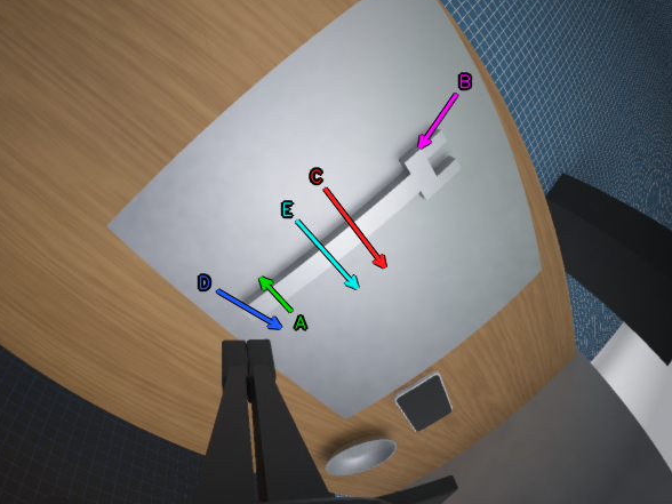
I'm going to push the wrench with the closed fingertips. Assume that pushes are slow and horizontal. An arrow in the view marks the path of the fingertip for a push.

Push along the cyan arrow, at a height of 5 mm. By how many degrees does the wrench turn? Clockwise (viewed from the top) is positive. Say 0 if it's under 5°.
-35
